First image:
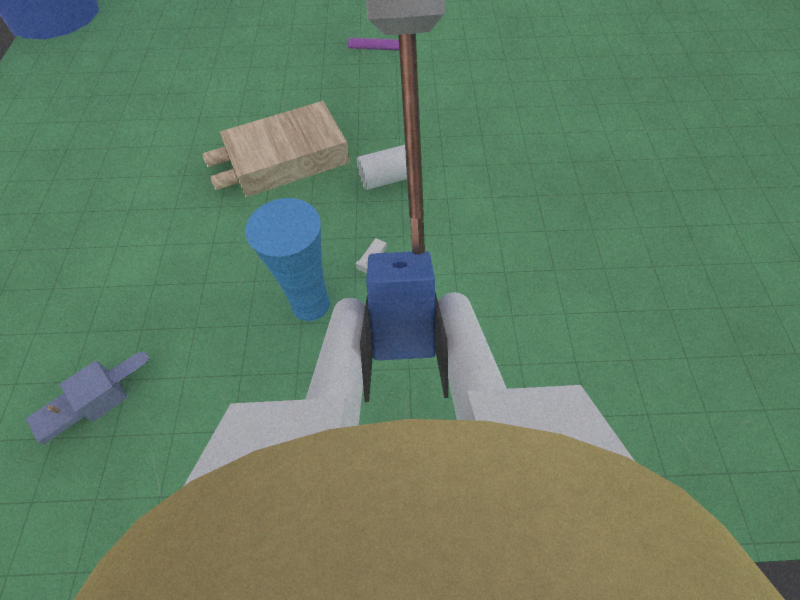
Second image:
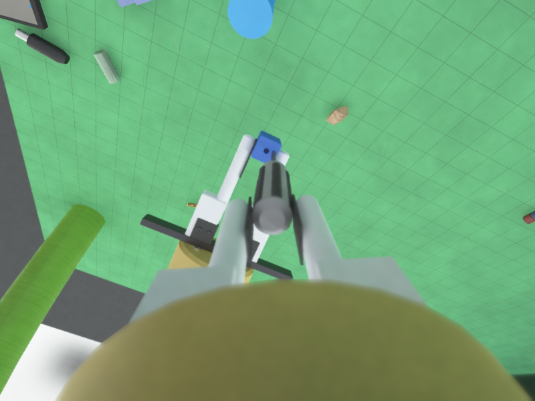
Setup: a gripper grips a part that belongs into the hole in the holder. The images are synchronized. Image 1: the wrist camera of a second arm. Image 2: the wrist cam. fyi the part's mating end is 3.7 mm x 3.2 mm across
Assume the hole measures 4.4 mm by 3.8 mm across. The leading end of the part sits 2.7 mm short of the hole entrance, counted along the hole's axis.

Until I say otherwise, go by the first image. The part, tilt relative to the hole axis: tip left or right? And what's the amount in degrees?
1 deg right
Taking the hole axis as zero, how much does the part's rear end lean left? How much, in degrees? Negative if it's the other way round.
1
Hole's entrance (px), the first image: (399, 265)
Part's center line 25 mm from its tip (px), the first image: (413, 155)
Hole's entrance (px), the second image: (266, 151)
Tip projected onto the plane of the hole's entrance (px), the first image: (418, 261)
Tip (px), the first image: (418, 252)
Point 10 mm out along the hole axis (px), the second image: (266, 153)
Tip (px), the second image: (273, 152)
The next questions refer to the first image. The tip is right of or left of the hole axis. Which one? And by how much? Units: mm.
5.0 mm right
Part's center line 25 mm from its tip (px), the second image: (273, 161)
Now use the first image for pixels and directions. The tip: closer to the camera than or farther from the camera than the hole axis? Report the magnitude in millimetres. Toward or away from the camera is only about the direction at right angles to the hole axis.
1.6 mm farther
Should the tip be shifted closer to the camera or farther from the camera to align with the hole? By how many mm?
1.6 mm closer
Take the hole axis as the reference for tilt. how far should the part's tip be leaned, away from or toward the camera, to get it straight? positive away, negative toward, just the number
-2°
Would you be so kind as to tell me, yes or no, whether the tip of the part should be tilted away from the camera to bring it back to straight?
No
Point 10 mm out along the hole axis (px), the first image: (397, 228)
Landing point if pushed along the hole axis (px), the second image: (273, 152)
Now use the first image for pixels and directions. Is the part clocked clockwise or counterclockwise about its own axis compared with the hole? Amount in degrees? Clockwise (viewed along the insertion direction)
Unclear from this view: probably between 6 deg clockwise and 27 deg counterclockwise. I'd look again from closer, or from another side.
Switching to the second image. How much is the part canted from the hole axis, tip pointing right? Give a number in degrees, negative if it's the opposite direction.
2
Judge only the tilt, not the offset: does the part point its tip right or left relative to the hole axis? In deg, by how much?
2 deg right
